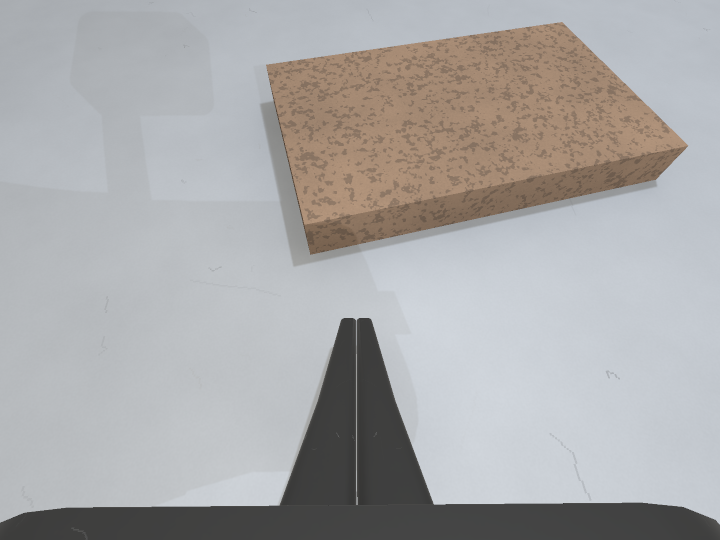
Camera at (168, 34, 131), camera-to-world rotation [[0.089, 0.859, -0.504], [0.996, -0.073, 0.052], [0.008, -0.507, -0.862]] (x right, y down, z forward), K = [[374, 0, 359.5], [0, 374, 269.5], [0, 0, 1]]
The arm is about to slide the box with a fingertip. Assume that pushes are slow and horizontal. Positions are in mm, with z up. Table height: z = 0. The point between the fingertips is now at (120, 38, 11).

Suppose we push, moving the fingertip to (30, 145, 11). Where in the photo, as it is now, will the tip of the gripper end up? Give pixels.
(564, 133)

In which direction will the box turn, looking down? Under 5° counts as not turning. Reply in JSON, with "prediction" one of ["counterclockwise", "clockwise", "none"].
{"prediction": "counterclockwise"}

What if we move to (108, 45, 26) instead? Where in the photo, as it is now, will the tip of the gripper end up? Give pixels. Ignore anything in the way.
(375, 274)
